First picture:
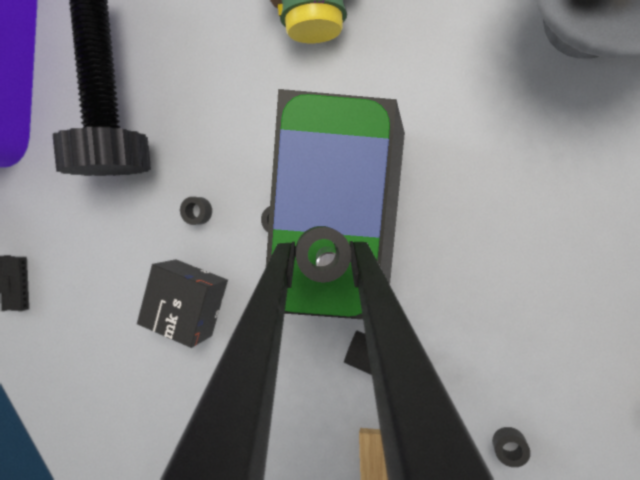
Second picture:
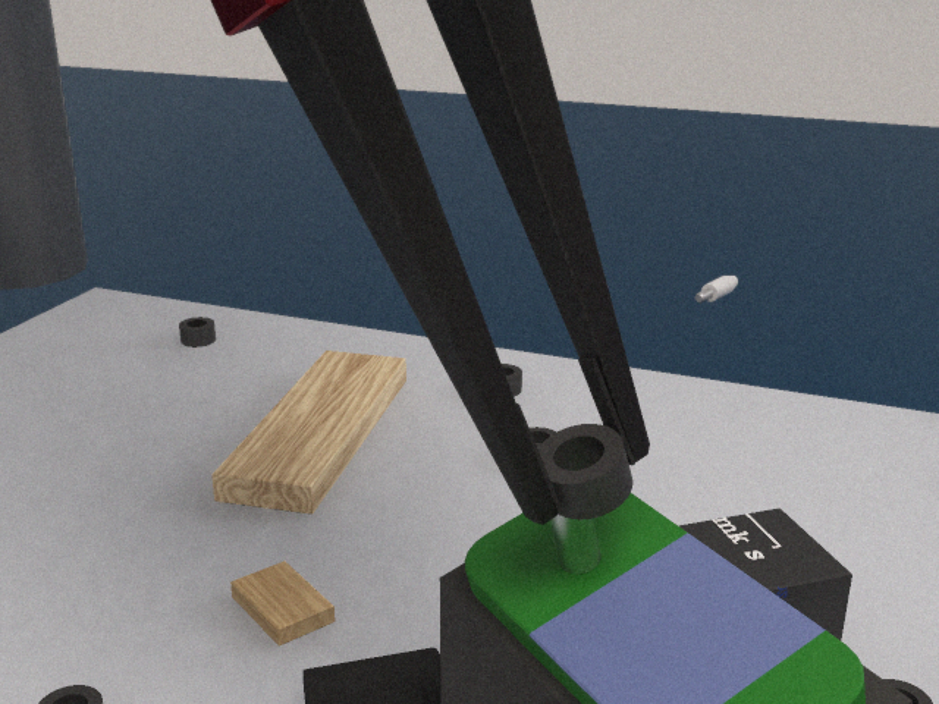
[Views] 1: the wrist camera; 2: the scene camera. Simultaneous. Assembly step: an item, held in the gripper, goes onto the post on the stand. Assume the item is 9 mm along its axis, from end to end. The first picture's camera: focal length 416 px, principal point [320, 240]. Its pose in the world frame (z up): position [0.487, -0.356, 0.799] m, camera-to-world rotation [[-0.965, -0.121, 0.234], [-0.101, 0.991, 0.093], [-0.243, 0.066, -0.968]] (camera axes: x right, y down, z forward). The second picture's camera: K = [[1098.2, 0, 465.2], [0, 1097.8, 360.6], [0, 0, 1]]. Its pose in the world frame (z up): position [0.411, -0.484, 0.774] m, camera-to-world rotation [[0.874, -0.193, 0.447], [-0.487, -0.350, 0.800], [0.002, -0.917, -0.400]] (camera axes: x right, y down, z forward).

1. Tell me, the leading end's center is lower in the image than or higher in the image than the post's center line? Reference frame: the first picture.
higher
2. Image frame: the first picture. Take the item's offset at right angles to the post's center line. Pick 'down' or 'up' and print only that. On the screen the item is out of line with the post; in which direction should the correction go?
down
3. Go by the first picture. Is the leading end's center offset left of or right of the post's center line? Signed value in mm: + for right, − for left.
-3
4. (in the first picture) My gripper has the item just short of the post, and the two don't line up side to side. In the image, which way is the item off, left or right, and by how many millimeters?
Left, 3 mm
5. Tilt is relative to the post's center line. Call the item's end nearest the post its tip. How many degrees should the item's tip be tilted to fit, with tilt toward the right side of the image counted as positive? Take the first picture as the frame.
4°
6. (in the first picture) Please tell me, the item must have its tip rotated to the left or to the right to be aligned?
To the right.
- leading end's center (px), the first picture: [320, 251]
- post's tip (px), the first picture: [329, 264]
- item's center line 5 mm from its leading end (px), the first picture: [322, 253]
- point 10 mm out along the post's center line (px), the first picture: [330, 269]
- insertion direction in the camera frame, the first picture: [-0.02, -0.09, 1.00]
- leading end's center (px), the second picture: [589, 489]
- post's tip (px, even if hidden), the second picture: [564, 490]
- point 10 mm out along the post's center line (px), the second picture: [554, 448]
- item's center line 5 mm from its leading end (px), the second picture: [583, 469]
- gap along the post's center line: 1 mm
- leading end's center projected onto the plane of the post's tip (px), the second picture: [589, 492]
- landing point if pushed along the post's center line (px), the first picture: [320, 251]
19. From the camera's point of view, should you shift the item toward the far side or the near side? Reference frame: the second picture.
The far side
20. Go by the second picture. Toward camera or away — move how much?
2 mm away from the camera.
